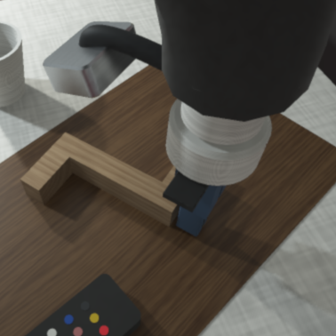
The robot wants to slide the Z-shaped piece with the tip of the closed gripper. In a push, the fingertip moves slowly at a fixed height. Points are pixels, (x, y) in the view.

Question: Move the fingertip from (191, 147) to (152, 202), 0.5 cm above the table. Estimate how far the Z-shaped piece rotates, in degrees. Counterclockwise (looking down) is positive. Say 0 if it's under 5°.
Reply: -30
